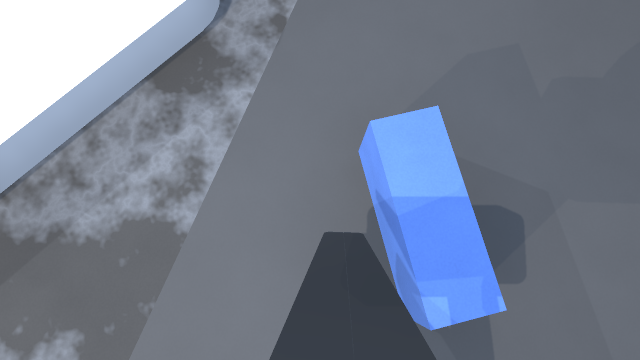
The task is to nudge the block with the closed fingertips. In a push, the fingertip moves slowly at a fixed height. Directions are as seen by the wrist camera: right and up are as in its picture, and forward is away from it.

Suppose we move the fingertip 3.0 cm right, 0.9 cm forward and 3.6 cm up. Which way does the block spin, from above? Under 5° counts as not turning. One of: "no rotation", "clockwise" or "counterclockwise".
clockwise
